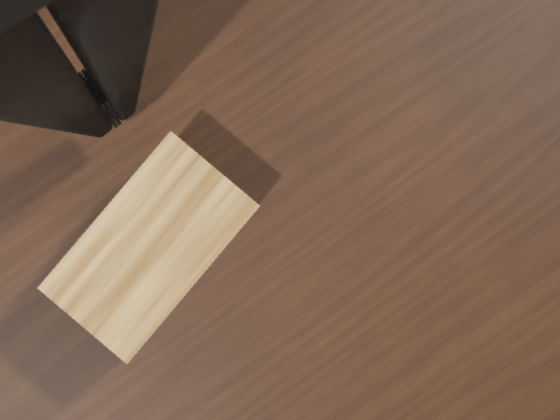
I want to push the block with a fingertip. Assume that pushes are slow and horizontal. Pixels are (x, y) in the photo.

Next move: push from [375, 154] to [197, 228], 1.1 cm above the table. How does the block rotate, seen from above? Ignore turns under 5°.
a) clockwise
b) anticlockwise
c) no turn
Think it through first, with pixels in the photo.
In the photo, it goes mostly left.
The center of mass is at [152, 247].
The push's line passes through the center of mass.
Pushing left, through the center of mass, slides it with almost no turn.
Answer: c
